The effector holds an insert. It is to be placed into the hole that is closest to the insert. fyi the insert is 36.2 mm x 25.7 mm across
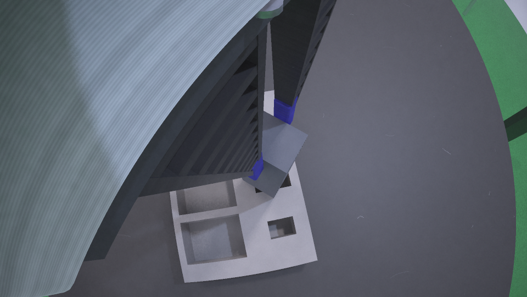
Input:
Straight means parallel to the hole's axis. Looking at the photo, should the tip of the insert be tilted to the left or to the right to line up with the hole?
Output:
To the right.
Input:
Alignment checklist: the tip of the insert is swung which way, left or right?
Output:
left
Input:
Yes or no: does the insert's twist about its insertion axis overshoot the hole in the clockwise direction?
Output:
Yes
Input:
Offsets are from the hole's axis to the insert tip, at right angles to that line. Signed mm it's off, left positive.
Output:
6.6 mm
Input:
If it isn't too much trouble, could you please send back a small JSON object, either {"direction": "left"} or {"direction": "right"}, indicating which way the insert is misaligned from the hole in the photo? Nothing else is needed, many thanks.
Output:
{"direction": "left"}
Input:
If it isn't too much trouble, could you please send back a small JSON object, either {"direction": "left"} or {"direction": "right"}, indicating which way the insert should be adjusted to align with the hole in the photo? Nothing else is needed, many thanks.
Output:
{"direction": "right"}
